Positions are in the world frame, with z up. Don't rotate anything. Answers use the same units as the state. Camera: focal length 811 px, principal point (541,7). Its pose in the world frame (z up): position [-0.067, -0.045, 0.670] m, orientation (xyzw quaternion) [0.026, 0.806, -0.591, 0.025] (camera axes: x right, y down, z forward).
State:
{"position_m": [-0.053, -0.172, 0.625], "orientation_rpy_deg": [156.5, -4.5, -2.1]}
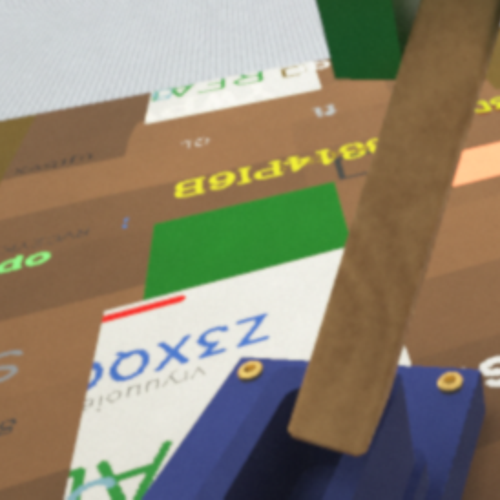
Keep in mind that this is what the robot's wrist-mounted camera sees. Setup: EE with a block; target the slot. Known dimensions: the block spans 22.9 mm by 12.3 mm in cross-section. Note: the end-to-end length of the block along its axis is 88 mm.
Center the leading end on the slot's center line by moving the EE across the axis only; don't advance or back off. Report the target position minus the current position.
[0.008, 0.001, 0.000]
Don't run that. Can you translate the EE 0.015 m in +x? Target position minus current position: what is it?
[0.015, 0.000, 0.000]
